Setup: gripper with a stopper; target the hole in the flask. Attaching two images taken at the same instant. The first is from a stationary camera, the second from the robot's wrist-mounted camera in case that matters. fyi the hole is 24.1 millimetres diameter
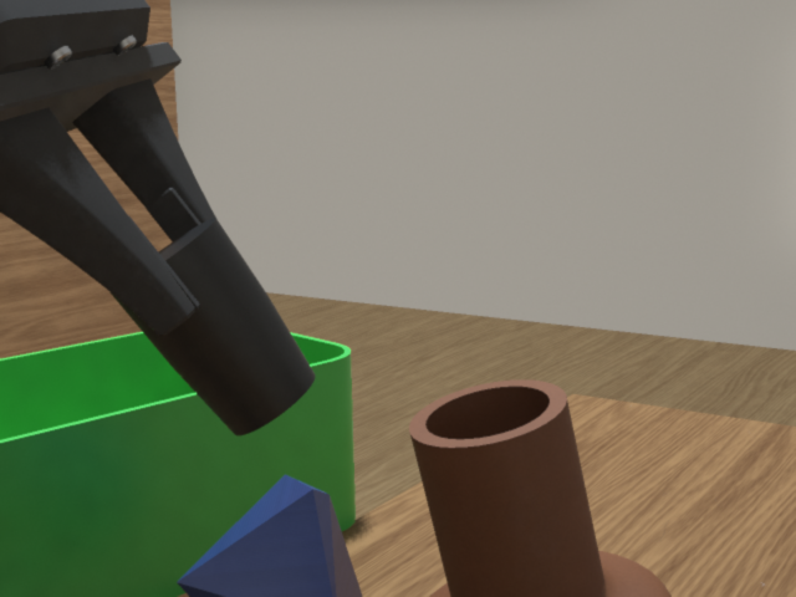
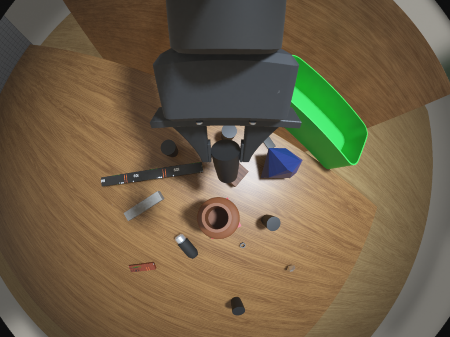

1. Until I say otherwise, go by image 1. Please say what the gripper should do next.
Tilt the stopper's rear end 20° to the right, pivoting on its tip. Move the stopper 40.3 mm to the right and 19.7 mm nearer to the camera. Then slide it straight in.
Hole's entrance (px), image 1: (487, 411)
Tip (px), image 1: (274, 403)
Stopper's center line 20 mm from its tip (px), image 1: (216, 326)
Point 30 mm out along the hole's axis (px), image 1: (453, 262)
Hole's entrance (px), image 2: (216, 217)
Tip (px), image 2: (227, 174)
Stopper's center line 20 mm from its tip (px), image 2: (226, 162)
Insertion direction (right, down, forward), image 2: [0.00, 0.30, 0.95]
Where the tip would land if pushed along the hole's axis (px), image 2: (227, 176)
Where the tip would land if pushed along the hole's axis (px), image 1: (281, 428)

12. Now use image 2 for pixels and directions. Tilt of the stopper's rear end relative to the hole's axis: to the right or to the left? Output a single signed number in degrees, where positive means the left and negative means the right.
3

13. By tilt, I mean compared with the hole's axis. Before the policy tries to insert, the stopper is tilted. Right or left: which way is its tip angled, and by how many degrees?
Right, 3 degrees
